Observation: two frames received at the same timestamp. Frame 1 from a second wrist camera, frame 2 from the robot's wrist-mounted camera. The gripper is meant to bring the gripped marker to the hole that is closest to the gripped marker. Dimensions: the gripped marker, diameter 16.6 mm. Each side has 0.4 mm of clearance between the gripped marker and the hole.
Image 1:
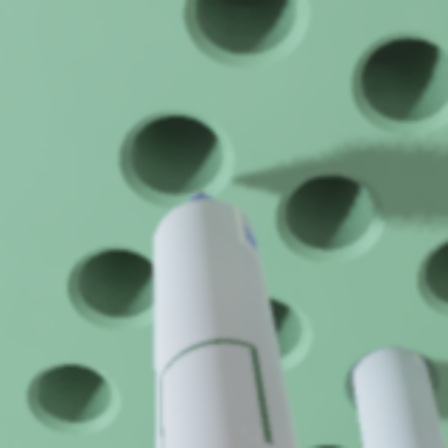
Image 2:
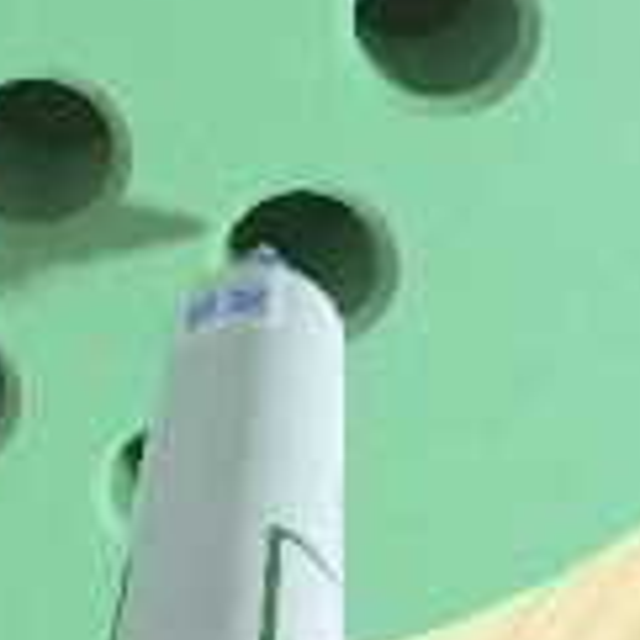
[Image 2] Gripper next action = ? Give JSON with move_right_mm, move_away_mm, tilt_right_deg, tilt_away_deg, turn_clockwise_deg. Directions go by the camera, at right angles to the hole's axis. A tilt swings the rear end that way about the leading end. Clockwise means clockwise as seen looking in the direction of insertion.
{"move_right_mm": 3.8, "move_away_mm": 4.7, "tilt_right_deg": 4, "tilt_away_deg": -4, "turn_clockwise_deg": 0}
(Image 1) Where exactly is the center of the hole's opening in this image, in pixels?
(176, 160)
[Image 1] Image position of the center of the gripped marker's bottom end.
(200, 194)
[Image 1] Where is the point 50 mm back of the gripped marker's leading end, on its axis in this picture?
(214, 332)
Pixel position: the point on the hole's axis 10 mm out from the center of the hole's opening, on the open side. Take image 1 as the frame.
(174, 183)
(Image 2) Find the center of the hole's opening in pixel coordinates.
(302, 268)
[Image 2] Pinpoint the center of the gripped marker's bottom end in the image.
(264, 252)
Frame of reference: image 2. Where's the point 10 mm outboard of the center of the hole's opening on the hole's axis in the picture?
(306, 300)
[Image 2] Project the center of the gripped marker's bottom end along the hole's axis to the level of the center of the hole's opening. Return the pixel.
(262, 232)
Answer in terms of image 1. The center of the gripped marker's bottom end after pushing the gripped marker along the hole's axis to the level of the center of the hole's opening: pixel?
(200, 178)
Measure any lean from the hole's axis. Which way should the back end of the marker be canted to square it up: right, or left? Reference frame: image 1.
It should be canted left.
